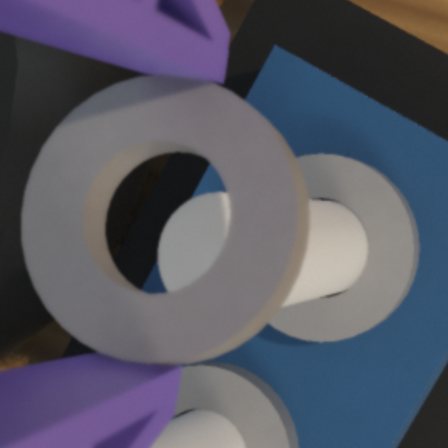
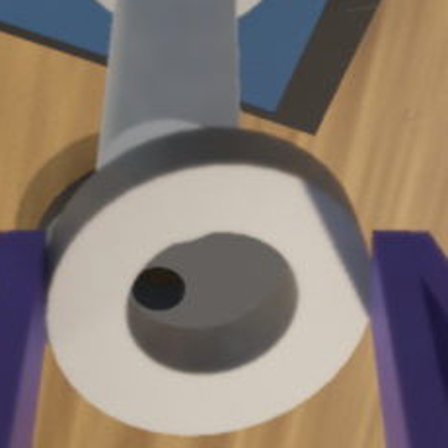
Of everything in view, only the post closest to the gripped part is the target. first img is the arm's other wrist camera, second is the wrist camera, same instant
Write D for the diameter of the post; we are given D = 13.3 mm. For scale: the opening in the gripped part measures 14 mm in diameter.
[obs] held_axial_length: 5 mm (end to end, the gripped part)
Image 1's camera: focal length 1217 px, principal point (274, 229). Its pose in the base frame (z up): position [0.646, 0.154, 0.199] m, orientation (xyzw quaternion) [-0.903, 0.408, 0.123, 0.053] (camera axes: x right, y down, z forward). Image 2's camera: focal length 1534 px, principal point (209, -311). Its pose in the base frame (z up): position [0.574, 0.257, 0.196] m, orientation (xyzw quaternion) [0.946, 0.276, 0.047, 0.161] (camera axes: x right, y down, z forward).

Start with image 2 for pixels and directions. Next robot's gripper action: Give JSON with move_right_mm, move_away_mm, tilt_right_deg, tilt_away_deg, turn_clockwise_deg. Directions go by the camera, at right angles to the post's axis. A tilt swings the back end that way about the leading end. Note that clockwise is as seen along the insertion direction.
{"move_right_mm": -3.2, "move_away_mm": 1.2, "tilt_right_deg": -8, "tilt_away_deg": 0, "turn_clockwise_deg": 0}
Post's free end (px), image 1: (218, 256)
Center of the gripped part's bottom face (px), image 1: (174, 224)
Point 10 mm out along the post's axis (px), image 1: (186, 259)
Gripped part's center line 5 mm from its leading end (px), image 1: (156, 217)
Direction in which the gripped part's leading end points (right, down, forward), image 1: [0.24, 0.13, 0.96]
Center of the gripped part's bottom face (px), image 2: (203, 259)
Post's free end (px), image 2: (168, 182)
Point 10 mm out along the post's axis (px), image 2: (165, 257)
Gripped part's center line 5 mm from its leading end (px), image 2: (212, 302)
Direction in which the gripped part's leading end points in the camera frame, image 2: [-0.14, -0.33, 0.94]
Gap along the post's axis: 11.6 mm
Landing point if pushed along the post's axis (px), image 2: (204, 172)
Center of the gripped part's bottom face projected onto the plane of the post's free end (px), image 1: (213, 224)

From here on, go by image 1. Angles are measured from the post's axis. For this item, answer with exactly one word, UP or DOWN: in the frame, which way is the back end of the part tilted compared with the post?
UP
